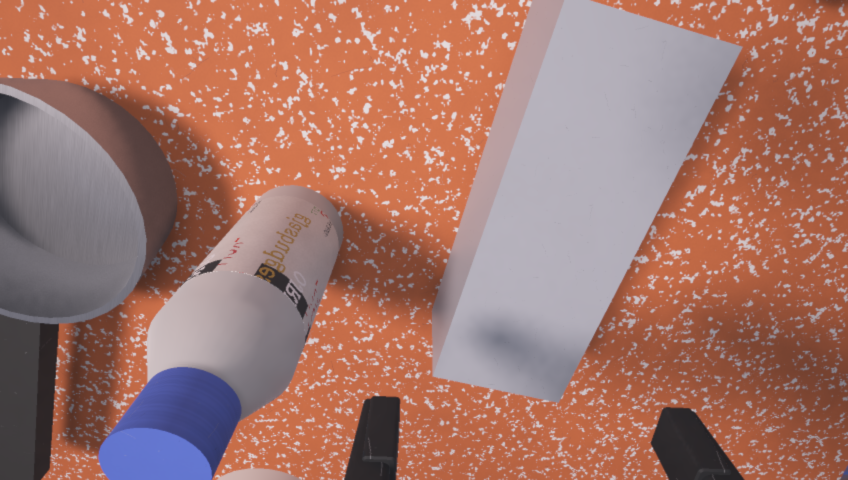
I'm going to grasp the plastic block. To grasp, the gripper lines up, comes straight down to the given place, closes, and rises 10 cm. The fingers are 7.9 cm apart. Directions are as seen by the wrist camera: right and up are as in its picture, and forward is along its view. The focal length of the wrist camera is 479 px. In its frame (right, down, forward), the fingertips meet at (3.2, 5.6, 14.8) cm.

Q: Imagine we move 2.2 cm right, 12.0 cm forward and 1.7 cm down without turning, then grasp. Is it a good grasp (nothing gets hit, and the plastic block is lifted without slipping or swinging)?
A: No

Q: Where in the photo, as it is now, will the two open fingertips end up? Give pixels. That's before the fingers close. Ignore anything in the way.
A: (449, 368) and (591, 373)

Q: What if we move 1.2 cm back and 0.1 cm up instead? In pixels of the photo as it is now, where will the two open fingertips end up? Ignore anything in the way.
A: (397, 428) and (675, 438)

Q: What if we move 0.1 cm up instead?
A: (399, 412) and (655, 422)
